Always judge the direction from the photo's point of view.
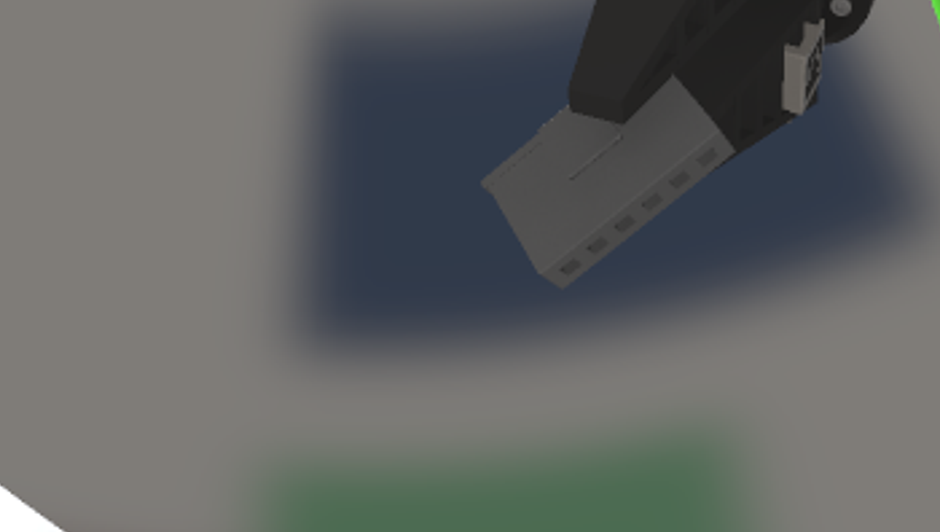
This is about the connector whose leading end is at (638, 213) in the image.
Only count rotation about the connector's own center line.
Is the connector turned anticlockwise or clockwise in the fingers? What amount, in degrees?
anticlockwise, 28 deg

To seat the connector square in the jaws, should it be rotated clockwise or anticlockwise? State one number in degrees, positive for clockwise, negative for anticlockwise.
+28
